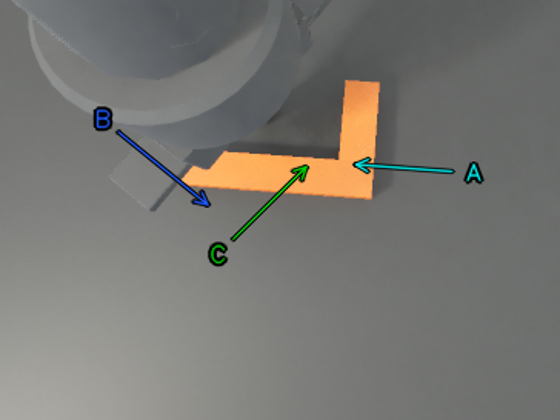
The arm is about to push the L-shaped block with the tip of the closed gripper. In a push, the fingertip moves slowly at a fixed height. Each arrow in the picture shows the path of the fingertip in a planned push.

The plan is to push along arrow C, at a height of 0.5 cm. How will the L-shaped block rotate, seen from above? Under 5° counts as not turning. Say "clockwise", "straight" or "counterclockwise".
straight
